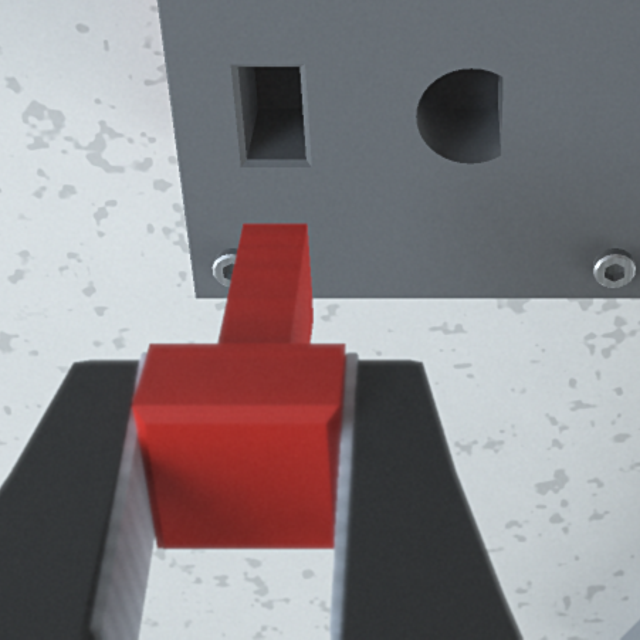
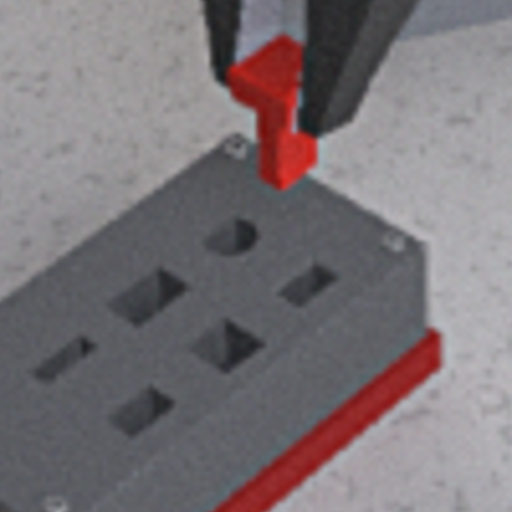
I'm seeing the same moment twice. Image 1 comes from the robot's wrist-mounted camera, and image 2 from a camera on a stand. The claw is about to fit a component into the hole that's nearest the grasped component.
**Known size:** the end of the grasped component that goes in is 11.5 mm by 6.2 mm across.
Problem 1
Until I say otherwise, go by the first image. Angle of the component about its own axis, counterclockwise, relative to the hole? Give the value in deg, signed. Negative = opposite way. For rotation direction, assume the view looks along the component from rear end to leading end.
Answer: 0.0
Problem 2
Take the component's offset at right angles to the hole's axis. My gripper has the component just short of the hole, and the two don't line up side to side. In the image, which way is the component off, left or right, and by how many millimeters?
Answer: Right, 3.8 mm
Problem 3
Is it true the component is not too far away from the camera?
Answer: Yes
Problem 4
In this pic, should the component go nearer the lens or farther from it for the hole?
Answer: Farther
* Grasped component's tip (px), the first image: [279, 271]
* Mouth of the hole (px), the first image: [272, 117]
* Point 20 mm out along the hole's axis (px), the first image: [252, 213]
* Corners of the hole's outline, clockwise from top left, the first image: [237, 69], [299, 69], [305, 162], [246, 162]
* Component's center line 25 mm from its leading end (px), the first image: [249, 450]
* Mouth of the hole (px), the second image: [306, 283]
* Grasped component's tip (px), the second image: [288, 171]
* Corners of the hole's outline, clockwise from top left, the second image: [275, 290], [313, 261], [337, 275], [299, 305]
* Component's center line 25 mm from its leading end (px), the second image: [284, 80]
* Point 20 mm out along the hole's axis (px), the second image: [303, 215]
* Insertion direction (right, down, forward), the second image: [-0.02, 0.70, 0.71]
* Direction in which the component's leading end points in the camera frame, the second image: [-0.02, 0.70, 0.71]
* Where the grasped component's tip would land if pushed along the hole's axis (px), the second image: [293, 275]
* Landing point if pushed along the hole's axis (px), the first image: [305, 116]
